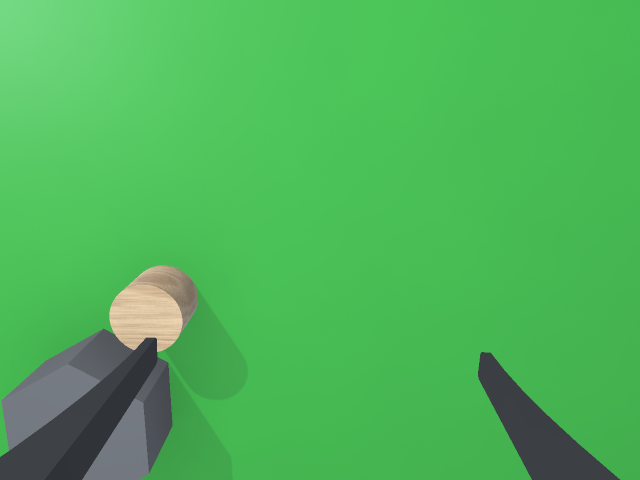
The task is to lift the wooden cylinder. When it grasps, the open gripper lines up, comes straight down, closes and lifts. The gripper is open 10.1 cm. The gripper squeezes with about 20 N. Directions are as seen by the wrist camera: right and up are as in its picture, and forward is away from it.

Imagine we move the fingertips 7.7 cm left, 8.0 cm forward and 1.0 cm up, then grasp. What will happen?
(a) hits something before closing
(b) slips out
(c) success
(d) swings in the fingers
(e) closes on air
c

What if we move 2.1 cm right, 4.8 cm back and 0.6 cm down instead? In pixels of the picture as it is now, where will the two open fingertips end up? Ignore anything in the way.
(183, 419) and (637, 439)

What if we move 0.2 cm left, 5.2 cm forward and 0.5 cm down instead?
(190, 336) and (436, 346)

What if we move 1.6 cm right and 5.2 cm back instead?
(155, 399) and (624, 420)
